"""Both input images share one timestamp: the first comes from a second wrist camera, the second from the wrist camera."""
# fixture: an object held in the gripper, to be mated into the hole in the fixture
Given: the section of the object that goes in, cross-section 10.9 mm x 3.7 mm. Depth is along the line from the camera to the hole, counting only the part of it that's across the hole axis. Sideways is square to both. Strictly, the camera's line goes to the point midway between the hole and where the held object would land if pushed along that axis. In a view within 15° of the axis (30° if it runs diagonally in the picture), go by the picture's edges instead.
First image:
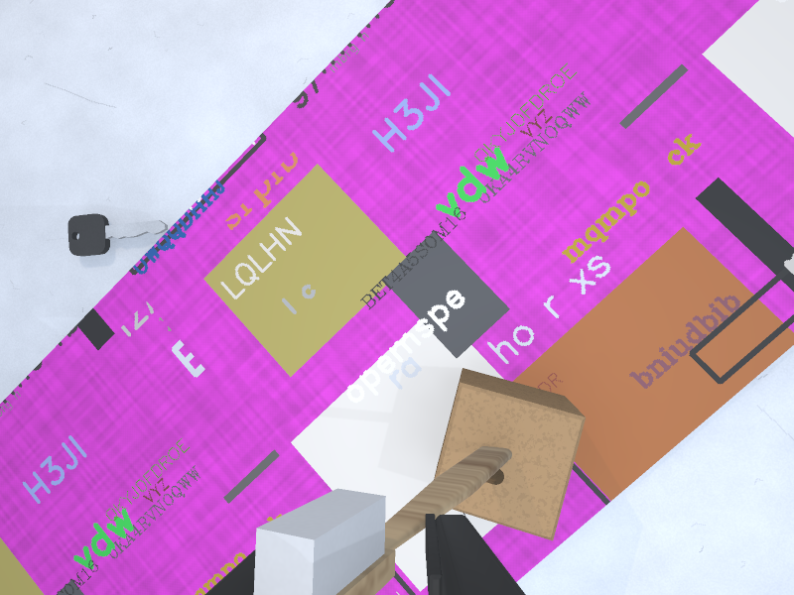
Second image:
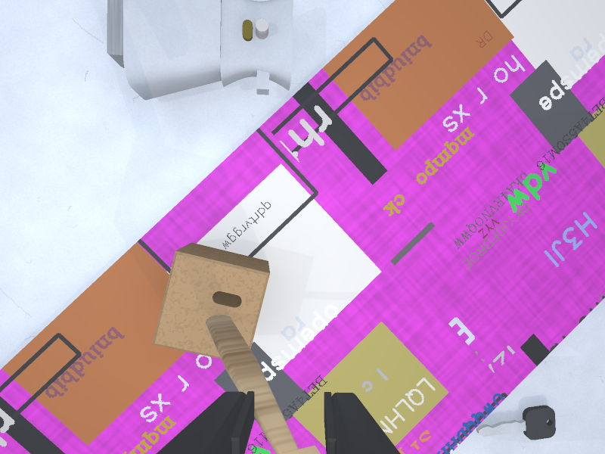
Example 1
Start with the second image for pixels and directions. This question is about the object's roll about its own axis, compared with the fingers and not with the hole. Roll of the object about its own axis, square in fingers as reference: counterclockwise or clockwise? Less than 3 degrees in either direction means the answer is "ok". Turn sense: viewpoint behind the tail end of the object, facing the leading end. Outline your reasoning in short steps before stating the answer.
Across its leading end, its midline runs from (209, 318) to (224, 317)
Square in the fingers, that would run from (209, 319) to (224, 317)
So it's rolled about 1° clockwise
=> ok
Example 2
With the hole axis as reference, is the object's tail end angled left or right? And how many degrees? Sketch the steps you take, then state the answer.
Leading end at (217, 318)
50 mm back along its center line: (243, 367)
If it were straight, that would be at (199, 361)
The difference has a component of 43.3 px right
At about 3.13 px/mm, that's 43.3 / 3.13 = 13.8 mm
Its tail end leans asin(13.8 / 50) = 16° that way, so its leading end points left
=> Right, 16 degrees
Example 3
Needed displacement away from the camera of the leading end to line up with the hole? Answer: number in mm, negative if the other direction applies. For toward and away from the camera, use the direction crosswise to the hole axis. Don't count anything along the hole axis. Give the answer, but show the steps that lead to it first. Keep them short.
The second image: leading end at (217, 318), hole at (227, 299)
The first image: leading end at (498, 450), hole at (484, 473)
Let g be the gap along the axis, d the offset away from the second image's camera, and s the offset to the right in the second image
s ≈ -1.3 mm
In the second image it looks 9.0 mm out along the axis: 0.24 g + 0.97 d + 0.01 s = 9.0
In the first image it looks -7.0 mm out along the axis: 0.3 g - 0.87 d - 0.4 s = -7.0
Solving: g = 1.1 mm, d = 9.0 mm
=> -9.0
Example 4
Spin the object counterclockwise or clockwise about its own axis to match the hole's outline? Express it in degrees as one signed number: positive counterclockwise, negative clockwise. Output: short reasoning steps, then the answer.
Across its leading end, its midline runs from (209, 318) to (224, 317)
Matched to the hole, that would run from (209, 317) to (224, 319)
So it's rolled about 14° counterclockwise
=> -14
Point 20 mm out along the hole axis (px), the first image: (486, 494)
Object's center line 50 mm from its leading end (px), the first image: (451, 488)
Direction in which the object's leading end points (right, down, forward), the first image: [0.41, 0.08, 0.91]
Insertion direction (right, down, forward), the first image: [0.15, 0.01, 0.99]
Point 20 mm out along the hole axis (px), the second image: (222, 311)
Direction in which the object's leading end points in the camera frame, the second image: [-0.37, -0.11, 0.92]
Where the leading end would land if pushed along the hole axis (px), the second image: (217, 317)
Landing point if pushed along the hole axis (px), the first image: (498, 449)
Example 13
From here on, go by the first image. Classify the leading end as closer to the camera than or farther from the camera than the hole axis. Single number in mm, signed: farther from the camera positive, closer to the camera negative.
-7.4
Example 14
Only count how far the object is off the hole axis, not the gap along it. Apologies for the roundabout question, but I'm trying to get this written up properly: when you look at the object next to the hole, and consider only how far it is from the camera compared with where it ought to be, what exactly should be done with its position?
Move it farther from the camera
